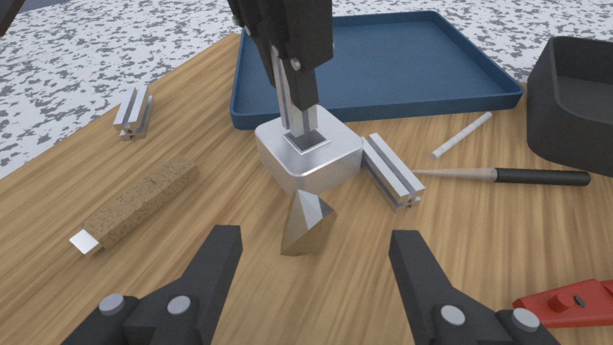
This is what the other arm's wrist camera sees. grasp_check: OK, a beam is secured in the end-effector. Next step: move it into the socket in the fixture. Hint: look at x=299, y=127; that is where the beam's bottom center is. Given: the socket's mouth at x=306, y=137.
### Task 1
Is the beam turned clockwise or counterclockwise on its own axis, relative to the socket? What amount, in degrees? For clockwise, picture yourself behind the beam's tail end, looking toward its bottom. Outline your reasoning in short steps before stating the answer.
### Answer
Across its bottom, its midline runs from x=288, y=131 to x=310, y=122
Matched to the socket, that would run from x=288, y=131 to x=310, y=122
So it's rolled about 0°
Answer: 0°

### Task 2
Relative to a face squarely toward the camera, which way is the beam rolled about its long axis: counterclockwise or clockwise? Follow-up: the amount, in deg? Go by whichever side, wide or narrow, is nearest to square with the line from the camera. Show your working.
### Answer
Across its bottom, its midline runs from x=288, y=131 to x=310, y=122
Square to the camera, that would run from x=287, y=128 to x=312, y=125
So it's rolled about 28° counterclockwise
Answer: 28° counterclockwise

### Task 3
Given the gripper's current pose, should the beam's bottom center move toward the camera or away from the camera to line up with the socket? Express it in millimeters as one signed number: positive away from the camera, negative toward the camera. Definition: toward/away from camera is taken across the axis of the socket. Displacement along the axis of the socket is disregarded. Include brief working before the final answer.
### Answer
Bottom at x=299, y=127, socket at x=306, y=137
Gap along the axis ≈ 3.6 mm
Pushed straight in, it lands at x=300, y=131
Its miss has a component of 5.9 px away from the camera
Scale that way ≈ 1.09 px/mm
Offset = 5.9 / 1.09 = 5.4 mm
Answer: -5.4

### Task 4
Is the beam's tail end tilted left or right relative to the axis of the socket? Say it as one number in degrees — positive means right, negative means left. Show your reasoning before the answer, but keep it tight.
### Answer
Bottom at x=299, y=127
10 mm back along its center line: x=298, y=111
If it were straight, that would be at x=299, y=112
The difference has a component of 0.9 px left
At about 1.8 px/mm, that's 0.9 / 1.8 = 0.5 mm
Its tail end leans asin(0.5 / 10) = 3° that way, so its bottom points right
Answer: -3

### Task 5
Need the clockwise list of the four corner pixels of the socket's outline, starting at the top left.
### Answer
x=287, y=135, x=310, y=125, x=325, y=139, x=302, y=150

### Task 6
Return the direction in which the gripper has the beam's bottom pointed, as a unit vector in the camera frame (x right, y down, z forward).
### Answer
[0.08, 0.74, 0.67]

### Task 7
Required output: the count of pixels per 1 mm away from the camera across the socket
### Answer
1.1

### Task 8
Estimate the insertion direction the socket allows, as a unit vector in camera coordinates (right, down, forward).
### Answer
[0.03, 0.69, 0.72]

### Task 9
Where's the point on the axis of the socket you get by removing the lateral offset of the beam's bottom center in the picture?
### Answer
x=306, y=132
